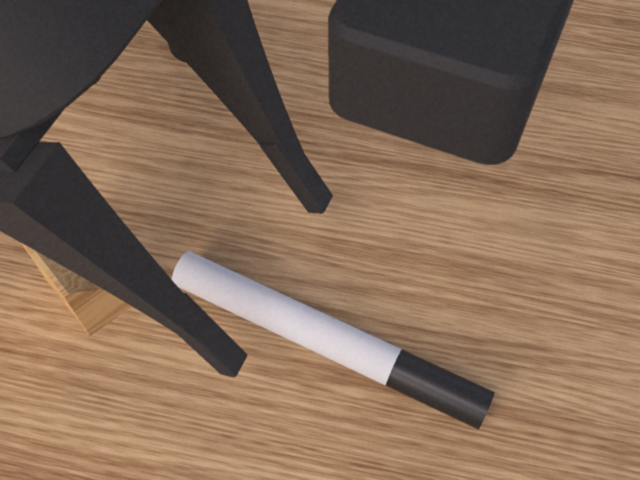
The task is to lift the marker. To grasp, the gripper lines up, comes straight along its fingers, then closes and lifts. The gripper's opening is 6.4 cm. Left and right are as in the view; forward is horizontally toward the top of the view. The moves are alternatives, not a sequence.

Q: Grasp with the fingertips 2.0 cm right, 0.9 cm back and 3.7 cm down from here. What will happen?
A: It's held firmly, and lifts cleanly.

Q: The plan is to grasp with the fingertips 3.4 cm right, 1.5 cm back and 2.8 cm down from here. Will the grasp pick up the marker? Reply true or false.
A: false

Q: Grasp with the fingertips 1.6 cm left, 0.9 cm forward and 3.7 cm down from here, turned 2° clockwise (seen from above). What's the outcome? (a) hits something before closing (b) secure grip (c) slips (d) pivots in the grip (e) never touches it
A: b

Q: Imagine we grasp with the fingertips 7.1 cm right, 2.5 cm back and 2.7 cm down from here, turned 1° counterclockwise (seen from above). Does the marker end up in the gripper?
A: No.

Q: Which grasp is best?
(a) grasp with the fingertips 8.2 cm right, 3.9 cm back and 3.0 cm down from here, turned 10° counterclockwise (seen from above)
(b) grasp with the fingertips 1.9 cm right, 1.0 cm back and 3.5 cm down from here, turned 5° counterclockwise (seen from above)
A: (b)

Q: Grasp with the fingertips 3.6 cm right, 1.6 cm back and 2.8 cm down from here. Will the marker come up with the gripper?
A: No.

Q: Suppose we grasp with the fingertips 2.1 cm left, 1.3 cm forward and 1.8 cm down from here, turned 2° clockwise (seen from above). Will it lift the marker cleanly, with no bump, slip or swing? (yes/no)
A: no

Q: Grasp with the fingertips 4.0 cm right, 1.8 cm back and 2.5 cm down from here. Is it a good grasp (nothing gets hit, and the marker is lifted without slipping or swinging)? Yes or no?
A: No

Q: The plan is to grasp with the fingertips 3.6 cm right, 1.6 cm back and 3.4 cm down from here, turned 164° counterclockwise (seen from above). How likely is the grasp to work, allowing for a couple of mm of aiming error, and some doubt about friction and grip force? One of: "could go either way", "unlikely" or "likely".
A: could go either way

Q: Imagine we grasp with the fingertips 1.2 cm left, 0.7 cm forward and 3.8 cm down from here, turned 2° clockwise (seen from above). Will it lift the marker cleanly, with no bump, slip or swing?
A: Yes

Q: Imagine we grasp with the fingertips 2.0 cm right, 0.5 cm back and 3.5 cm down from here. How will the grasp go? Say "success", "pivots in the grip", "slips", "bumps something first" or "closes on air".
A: success

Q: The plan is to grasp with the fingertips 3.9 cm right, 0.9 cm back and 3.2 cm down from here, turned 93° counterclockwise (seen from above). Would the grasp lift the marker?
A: No
